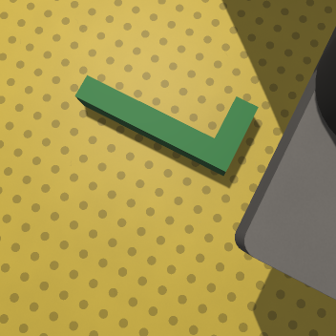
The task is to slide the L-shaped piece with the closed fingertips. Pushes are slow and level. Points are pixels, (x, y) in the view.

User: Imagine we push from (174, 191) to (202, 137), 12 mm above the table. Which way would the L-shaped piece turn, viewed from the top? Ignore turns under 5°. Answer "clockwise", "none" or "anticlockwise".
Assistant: anticlockwise
